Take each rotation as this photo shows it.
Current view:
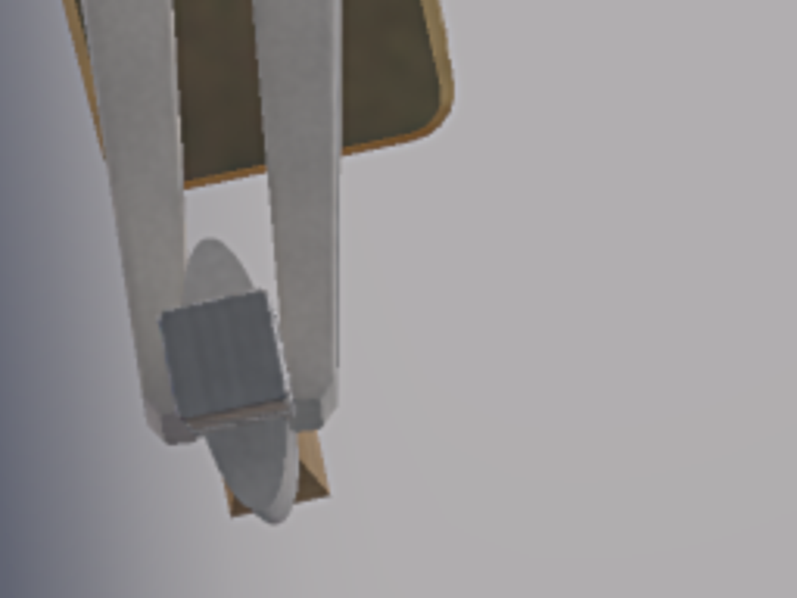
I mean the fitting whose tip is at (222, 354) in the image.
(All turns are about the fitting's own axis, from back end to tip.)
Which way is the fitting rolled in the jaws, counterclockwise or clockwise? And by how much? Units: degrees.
7° counterclockwise
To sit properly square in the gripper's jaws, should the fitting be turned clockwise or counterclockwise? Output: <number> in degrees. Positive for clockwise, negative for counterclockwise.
7
